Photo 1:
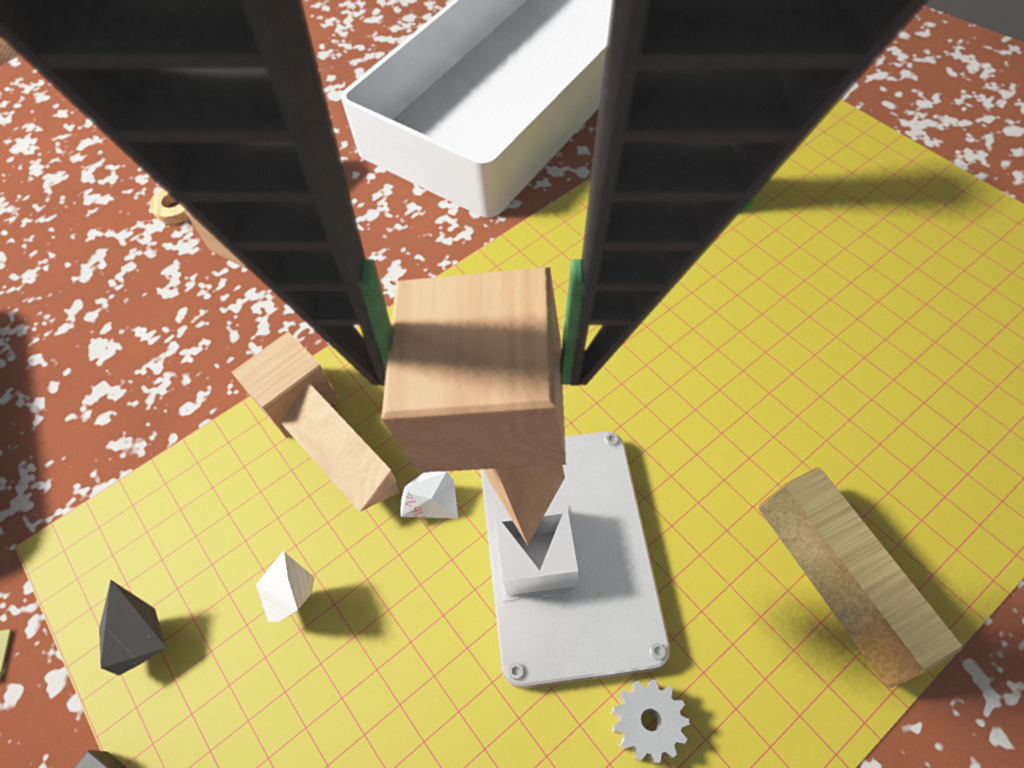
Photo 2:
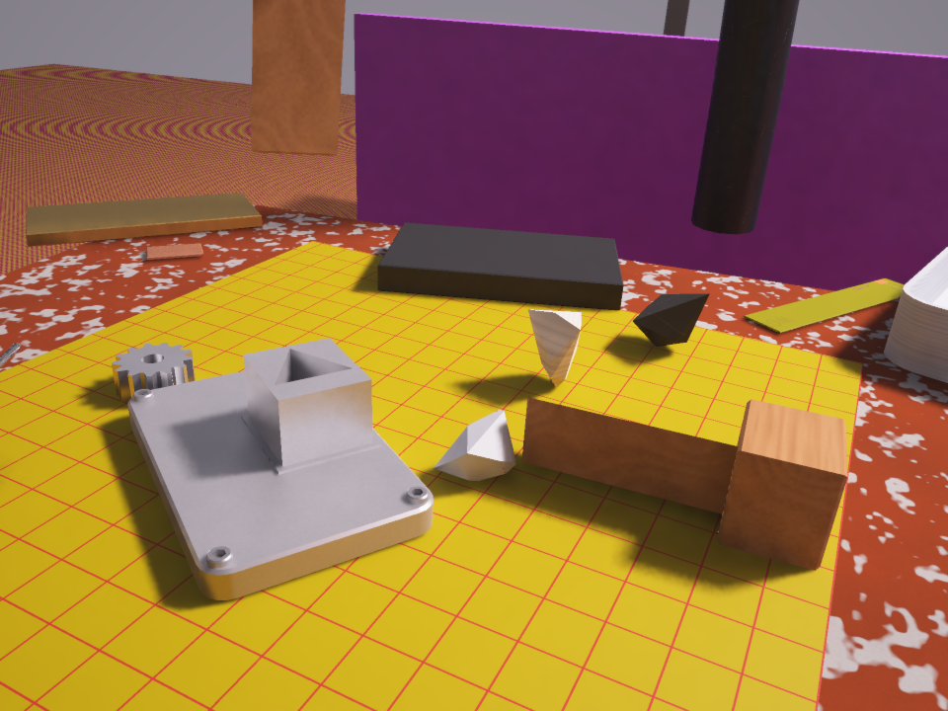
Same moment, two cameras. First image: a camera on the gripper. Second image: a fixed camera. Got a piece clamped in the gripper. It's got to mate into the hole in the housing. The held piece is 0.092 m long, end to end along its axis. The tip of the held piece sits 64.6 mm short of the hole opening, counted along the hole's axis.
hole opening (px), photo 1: (534, 534)
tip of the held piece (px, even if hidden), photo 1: (527, 501)
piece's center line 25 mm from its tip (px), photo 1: (516, 470)
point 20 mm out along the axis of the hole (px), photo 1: (533, 517)
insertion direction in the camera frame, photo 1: [0.06, 0.51, 0.86]
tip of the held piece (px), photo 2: (289, 149)
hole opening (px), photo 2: (306, 366)
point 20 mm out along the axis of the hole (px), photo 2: (303, 307)
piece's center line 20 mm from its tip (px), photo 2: (291, 76)
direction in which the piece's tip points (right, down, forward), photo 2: [-0.12, 0.91, 0.40]
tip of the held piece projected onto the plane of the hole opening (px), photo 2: (300, 352)
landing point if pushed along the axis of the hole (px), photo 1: (533, 561)
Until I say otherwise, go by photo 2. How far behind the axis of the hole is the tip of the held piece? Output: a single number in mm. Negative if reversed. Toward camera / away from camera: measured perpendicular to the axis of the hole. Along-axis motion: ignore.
+10
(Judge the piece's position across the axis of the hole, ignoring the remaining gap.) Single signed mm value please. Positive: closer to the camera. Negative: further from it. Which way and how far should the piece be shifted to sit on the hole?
10
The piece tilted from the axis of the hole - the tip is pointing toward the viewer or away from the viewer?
toward
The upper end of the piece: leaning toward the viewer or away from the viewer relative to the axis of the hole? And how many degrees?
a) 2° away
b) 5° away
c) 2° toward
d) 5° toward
a
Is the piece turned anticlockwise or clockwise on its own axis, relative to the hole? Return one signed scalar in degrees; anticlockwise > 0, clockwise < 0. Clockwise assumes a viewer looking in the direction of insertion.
-7
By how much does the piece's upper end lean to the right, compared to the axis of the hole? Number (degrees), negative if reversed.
+5
